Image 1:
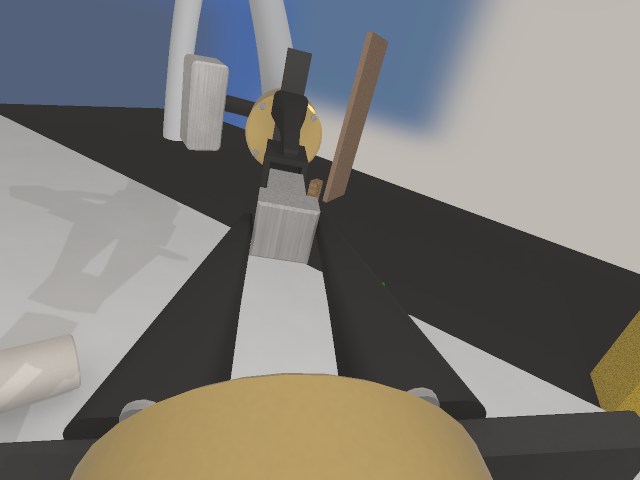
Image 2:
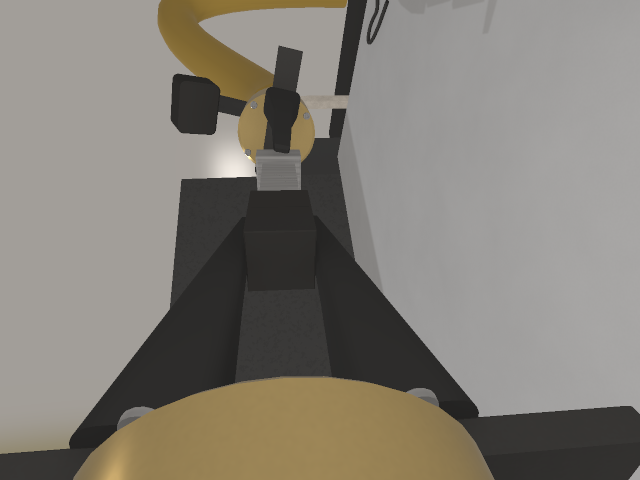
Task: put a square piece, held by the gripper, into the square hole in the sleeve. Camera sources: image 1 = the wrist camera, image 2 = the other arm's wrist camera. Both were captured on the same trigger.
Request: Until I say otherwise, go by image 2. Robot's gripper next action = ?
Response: It's lined up and straight, so guide it straight in.
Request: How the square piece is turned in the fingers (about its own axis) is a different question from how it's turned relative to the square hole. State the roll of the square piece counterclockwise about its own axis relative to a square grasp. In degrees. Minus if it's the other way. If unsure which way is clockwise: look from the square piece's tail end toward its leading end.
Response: -11
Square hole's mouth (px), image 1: (283, 179)
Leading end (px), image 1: (283, 187)
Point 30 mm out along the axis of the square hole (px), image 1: (283, 203)
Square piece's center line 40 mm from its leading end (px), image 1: (283, 224)
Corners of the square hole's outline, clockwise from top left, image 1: (270, 161), (302, 167), (295, 197), (265, 191)
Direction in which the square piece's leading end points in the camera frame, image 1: [-0.08, -0.48, 0.87]
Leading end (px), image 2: (279, 205)
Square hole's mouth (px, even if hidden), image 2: (279, 216)
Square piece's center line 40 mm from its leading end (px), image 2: (278, 174)
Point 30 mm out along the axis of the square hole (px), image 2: (279, 189)
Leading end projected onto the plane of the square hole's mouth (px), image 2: (279, 216)
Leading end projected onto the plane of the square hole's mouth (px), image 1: (283, 179)
